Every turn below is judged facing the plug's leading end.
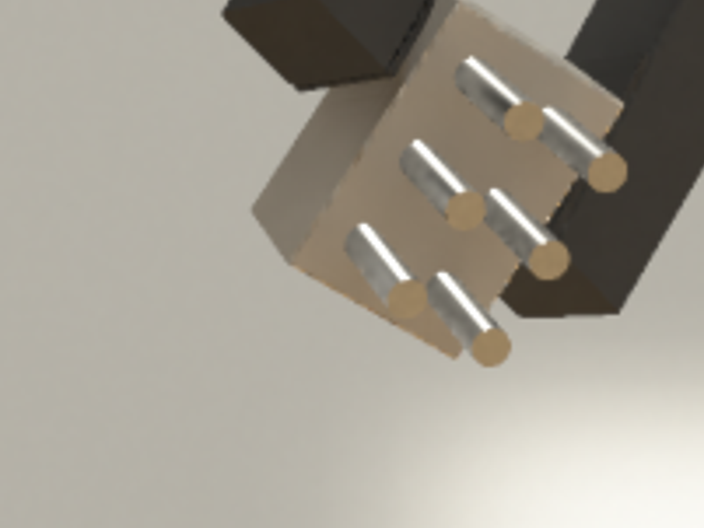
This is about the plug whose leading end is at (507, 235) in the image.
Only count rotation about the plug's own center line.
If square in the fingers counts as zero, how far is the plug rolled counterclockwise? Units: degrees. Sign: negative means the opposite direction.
+14

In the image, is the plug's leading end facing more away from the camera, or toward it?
toward

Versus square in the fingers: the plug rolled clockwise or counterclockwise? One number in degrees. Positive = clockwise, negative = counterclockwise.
-14
